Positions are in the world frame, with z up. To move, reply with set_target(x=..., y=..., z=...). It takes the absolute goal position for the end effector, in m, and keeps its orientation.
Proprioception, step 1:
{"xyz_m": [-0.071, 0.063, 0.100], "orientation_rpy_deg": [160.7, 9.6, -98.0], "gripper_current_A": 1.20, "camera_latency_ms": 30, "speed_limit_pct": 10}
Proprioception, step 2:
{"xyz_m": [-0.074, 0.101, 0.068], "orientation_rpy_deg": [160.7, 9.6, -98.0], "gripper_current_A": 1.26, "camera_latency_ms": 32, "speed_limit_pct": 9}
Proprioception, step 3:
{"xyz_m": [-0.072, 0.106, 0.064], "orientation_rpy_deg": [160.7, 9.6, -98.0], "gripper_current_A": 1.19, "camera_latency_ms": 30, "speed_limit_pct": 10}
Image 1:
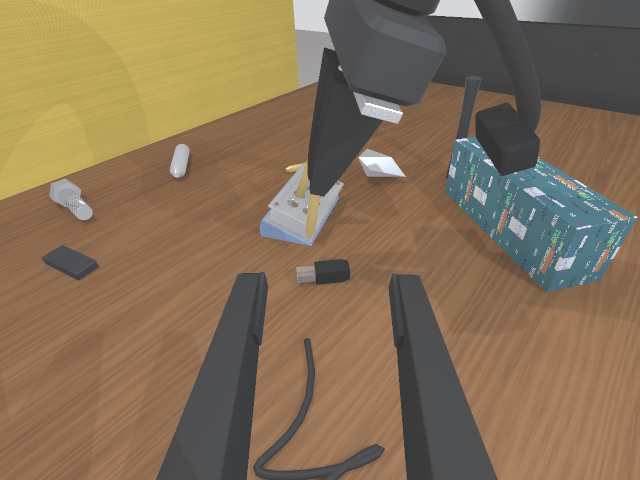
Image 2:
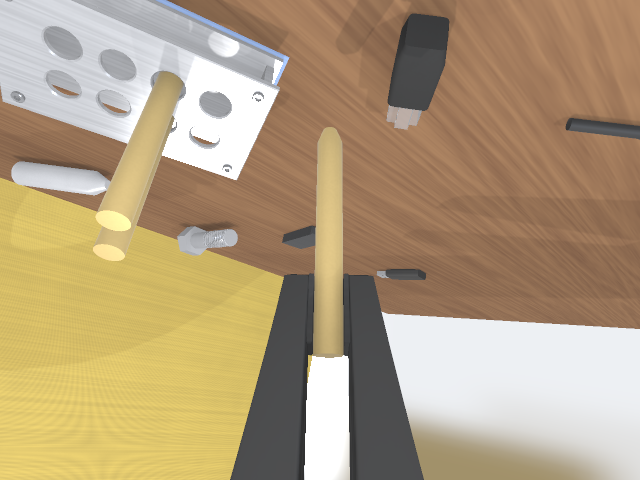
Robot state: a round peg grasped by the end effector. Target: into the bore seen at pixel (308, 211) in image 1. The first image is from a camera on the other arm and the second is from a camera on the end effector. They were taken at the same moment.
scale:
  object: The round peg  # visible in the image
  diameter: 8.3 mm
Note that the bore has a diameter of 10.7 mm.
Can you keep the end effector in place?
set_target(x=-0.072, y=0.106, z=0.064)
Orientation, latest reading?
[160.7, 9.6, -98.0]
